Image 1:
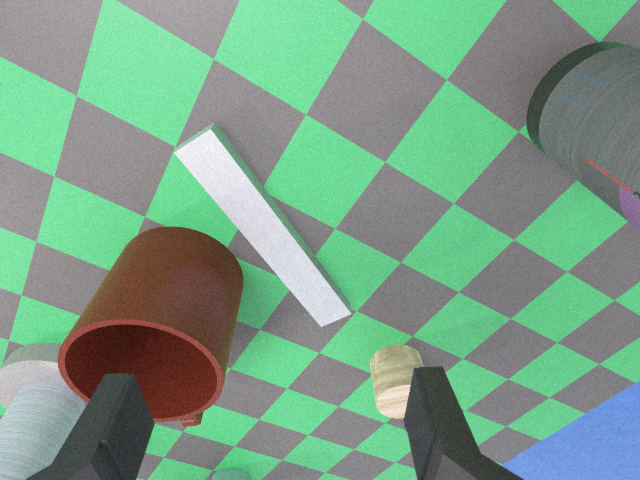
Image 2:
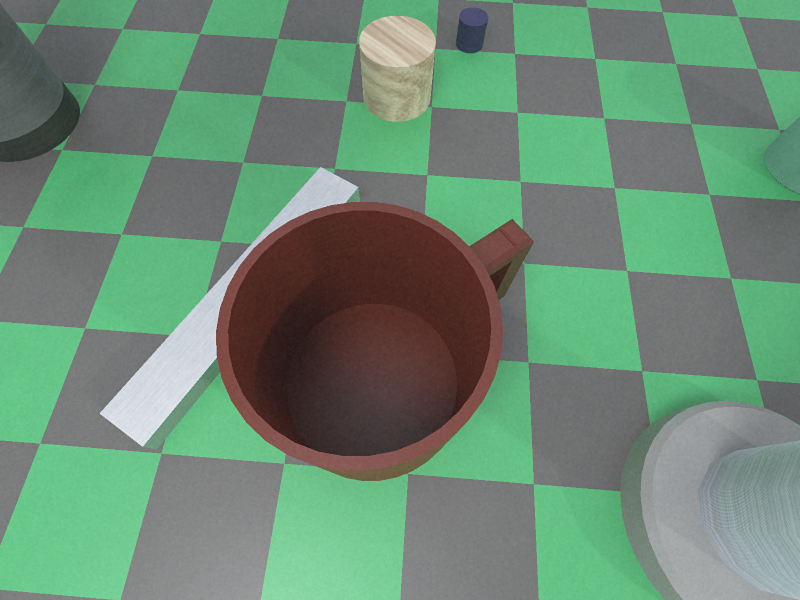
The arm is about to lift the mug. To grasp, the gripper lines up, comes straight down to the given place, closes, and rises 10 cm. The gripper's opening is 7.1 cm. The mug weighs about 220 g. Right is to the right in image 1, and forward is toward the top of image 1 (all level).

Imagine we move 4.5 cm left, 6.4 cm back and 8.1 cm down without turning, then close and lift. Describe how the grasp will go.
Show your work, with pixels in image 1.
Open fingertips: (140, 337) and (276, 334)
Their height above the table: 7.2 cm
Way in: clear.
The fingers overlap it by 0.9 cm from their tips.
Width at the pads: 1.4 cm
Once gripped, the pads press on it about 10° from head-on.
Weight: about 220 g
Center of mass: (172, 318), 4.2 cm horizontally from the middle of where it's gripped
The pads can hold that.
Answer: It's held firmly, and lifts cleanly.
